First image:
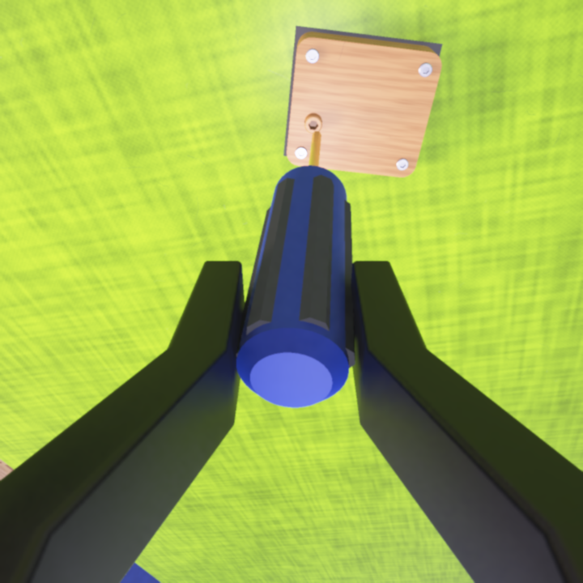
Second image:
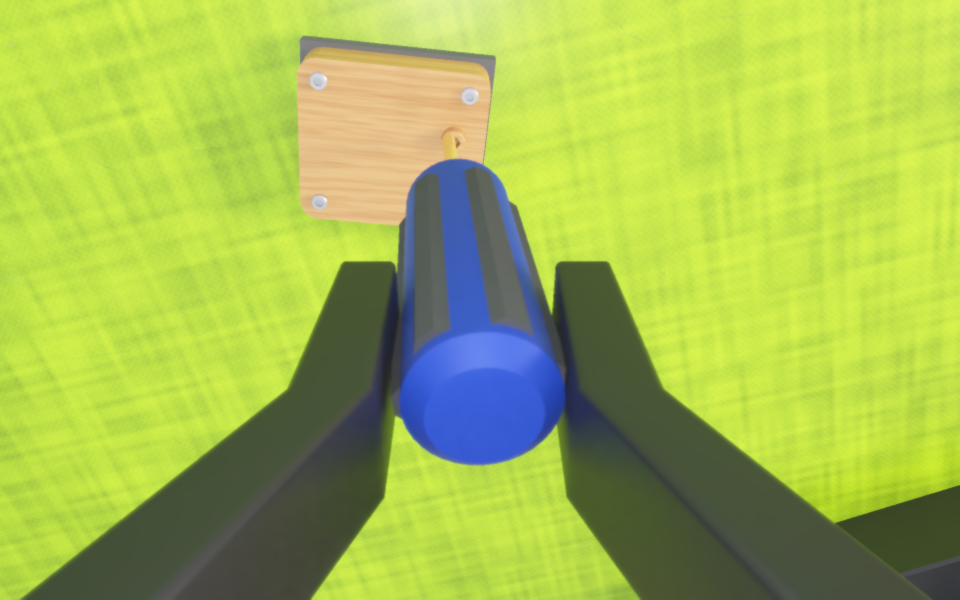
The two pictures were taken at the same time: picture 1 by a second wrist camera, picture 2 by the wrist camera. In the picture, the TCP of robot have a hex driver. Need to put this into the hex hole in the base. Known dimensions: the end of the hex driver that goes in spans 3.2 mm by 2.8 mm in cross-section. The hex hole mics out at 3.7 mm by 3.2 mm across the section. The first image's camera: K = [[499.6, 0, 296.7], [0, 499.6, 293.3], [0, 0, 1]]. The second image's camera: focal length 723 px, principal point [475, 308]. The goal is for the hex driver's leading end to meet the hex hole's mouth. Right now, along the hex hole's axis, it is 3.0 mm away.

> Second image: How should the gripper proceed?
Swing the hex driver's tail end 3° left and 3° away from the camera, pivoting on its tip. Twist it 6° clockwise, as seen from its tail end. Shift the hex driver 1.4 mm right and 2.3 mm away from the camera. Then slide it straight in.

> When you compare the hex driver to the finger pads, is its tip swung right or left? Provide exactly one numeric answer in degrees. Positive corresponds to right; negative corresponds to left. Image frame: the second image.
-4

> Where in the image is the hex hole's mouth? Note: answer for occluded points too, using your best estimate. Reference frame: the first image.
[313, 125]

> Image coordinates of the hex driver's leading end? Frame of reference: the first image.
[316, 134]

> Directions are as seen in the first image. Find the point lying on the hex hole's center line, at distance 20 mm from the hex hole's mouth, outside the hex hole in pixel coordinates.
[313, 144]

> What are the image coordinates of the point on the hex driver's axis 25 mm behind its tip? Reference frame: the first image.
[313, 164]

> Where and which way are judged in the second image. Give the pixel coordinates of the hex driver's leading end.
[448, 138]

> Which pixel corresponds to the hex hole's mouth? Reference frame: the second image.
[453, 143]

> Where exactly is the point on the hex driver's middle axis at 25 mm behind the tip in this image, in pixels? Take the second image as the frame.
[452, 170]

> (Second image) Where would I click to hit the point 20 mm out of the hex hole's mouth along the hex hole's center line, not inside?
[453, 172]

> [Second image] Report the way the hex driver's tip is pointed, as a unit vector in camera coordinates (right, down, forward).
[-0.07, -0.50, 0.86]

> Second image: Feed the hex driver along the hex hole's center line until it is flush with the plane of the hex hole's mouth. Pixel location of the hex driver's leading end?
[448, 134]

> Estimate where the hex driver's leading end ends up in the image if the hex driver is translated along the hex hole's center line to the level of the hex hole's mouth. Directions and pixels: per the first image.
[316, 131]

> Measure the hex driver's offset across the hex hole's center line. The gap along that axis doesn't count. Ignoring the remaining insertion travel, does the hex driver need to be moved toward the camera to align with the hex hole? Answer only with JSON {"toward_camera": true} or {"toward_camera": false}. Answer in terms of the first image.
{"toward_camera": true}

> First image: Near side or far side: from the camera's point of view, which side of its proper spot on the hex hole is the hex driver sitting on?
Far side
